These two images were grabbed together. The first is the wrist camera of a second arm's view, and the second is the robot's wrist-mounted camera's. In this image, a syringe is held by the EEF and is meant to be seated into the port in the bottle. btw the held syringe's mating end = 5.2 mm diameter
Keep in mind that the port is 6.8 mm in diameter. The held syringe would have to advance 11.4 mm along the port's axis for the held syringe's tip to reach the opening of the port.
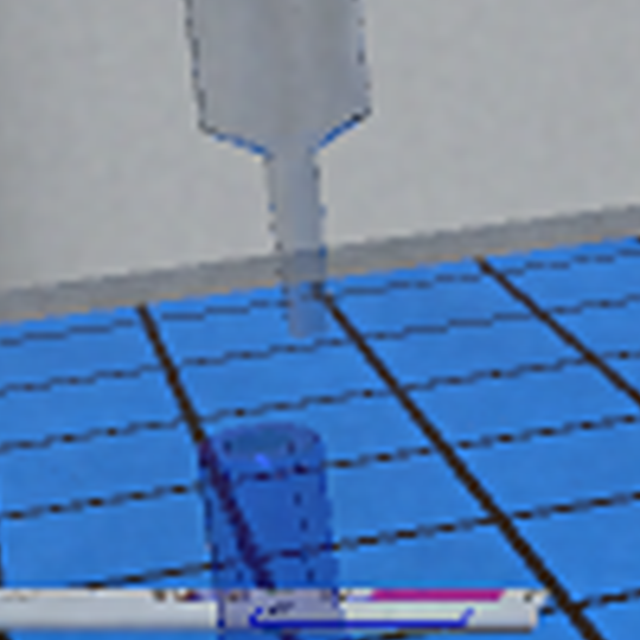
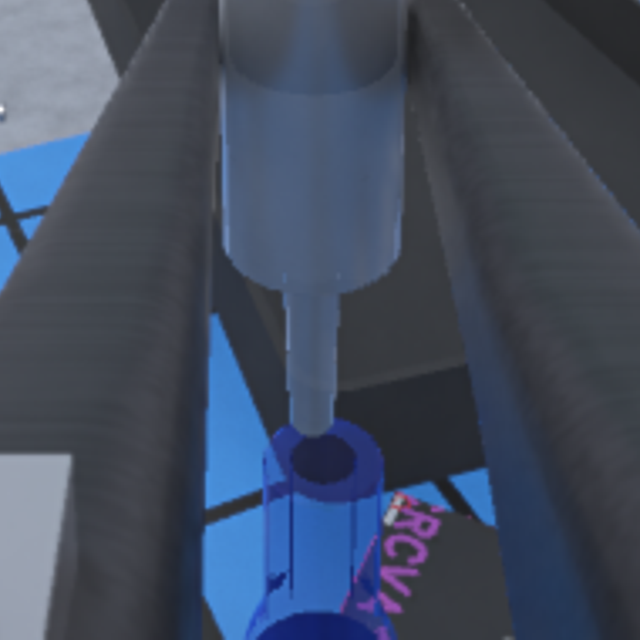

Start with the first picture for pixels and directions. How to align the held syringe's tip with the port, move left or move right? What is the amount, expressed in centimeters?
0.62 cm left

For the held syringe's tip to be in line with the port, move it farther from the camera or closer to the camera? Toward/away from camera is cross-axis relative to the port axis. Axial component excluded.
farther

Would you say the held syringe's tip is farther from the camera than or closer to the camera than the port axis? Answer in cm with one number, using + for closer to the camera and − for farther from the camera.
0.36
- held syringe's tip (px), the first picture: x=309, y=331
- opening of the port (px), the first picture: x=258, y=441
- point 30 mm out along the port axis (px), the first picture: x=221, y=139
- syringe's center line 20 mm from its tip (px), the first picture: x=286, y=124
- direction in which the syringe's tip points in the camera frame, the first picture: [0.08, 0.93, 0.35]
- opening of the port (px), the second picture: x=323, y=458
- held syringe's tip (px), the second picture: x=311, y=419
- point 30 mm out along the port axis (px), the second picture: x=326, y=209
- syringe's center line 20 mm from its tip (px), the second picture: x=312, y=242
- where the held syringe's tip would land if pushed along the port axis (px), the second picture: x=310, y=513
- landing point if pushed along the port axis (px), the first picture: x=322, y=444
